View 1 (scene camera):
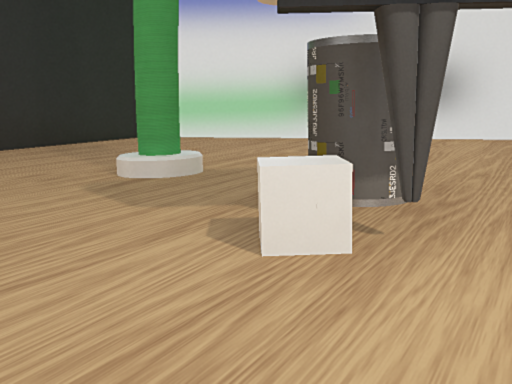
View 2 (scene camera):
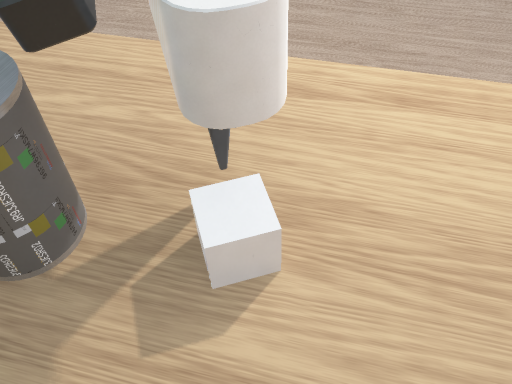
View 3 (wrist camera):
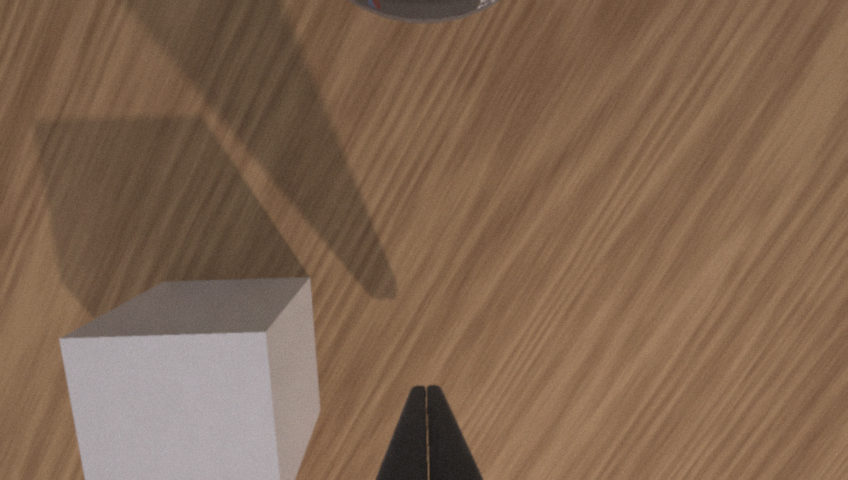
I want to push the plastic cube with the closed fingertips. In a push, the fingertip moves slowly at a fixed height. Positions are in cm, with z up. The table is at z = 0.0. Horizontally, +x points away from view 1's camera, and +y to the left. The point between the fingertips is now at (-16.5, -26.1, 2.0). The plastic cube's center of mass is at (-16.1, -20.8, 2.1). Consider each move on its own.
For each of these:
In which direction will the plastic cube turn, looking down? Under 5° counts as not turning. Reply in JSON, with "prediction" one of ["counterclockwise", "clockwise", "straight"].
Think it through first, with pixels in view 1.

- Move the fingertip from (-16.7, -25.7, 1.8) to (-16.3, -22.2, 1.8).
Center of mass: (301, 202)
Path: (405, 208) to (331, 208)
The line of the push goes through the center of mass.
That leaves almost no lever to turn it.
Answer: {"prediction": "straight"}

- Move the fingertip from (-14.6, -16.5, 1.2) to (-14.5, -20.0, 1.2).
Center of mass: (301, 202)
Path: (215, 214) to (282, 212)
Looking along the push, its line passes 1.6 cm left of the center of mass.
Pushing on the left turns it clockwise.
Answer: {"prediction": "clockwise"}

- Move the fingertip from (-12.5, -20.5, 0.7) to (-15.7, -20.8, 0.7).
Center of mass: (301, 202)
Path: (290, 214) to (300, 226)
The line of the push goes through the center of mass.
That leaves almost no lever to turn it.
Answer: {"prediction": "straight"}

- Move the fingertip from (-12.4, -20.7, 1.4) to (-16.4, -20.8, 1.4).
Center of mass: (301, 202)
Path: (293, 201) to (302, 216)
The line of the push goes through the center of mass.
That leaves almost no lever to turn it.
Answer: {"prediction": "straight"}

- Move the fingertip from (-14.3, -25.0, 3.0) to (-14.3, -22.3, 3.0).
Center of mass: (301, 202)
Path: (379, 175) to (326, 177)
Looking along the push, its line passes 1.9 cm right of the center of mass.
Pushing on the right turns it counterclockwise.
Answer: {"prediction": "counterclockwise"}

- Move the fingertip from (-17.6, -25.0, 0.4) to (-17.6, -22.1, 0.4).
Center of mass: (301, 202)
Path: (395, 240) to (331, 242)
Looking along the push, its line passes 1.5 cm left of the center of mass.
Pushing on the left turns it clockwise.
Answer: {"prediction": "clockwise"}
